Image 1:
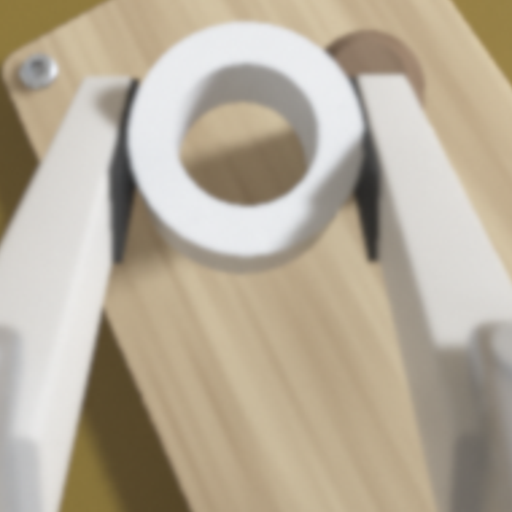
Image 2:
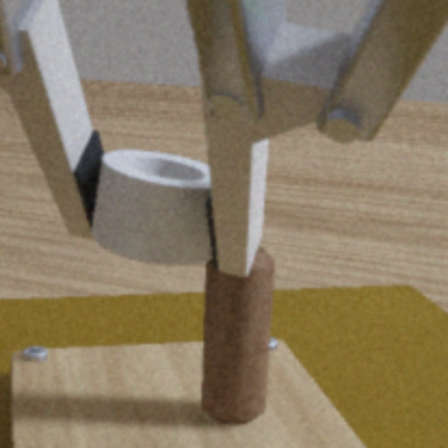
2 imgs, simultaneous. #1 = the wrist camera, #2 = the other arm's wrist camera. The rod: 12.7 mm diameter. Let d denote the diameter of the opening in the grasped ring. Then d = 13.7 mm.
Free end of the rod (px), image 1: (367, 77)
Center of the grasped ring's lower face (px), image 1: (242, 166)
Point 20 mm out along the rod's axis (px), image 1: (361, 12)
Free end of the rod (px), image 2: (240, 249)
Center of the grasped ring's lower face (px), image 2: (152, 244)
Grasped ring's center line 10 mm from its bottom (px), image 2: (162, 189)
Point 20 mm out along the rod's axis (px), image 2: (246, 137)
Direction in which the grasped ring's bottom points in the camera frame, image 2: [-0.18, 0.89, 0.42]
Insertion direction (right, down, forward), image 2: [-0.02, 0.92, 0.38]
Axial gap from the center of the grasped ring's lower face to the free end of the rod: 1.9 mm
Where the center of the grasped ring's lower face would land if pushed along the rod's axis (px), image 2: (152, 254)
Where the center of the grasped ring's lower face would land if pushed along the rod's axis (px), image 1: (244, 170)

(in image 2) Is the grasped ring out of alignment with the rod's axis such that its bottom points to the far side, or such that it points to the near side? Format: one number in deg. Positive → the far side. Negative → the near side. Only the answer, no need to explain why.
2.6

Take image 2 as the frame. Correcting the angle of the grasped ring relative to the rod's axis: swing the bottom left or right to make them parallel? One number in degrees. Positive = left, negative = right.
-9.4

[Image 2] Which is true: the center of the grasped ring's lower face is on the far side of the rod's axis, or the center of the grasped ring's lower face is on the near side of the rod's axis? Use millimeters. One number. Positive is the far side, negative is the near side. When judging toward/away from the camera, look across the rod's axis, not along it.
-5.3

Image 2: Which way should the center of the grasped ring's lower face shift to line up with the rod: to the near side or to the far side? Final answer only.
Far side

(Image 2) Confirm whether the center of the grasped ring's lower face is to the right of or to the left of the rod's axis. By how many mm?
15.8 mm left

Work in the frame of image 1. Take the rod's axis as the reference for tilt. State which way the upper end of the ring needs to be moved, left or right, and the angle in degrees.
Left, 9.4 degrees

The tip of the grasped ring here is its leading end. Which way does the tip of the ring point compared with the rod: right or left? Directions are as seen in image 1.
Left
